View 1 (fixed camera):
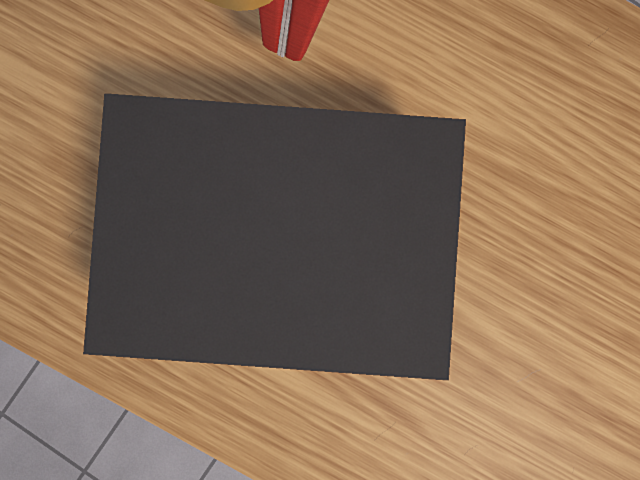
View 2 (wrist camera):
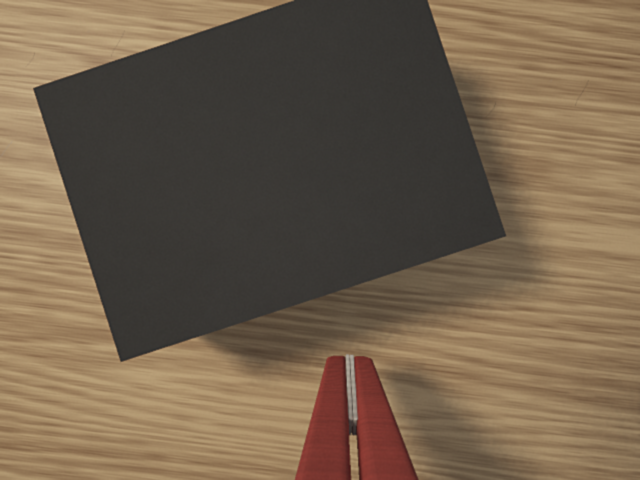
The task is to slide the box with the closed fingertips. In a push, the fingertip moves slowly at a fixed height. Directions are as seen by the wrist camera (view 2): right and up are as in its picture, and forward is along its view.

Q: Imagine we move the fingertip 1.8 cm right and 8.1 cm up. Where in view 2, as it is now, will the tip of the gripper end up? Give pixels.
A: [395, 149]

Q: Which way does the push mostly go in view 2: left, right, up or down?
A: up

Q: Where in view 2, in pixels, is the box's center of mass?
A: [277, 175]

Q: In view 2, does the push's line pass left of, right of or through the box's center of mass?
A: Right of it

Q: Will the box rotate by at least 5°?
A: Yes.

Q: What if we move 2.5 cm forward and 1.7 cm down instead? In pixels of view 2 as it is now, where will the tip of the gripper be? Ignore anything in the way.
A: [344, 384]
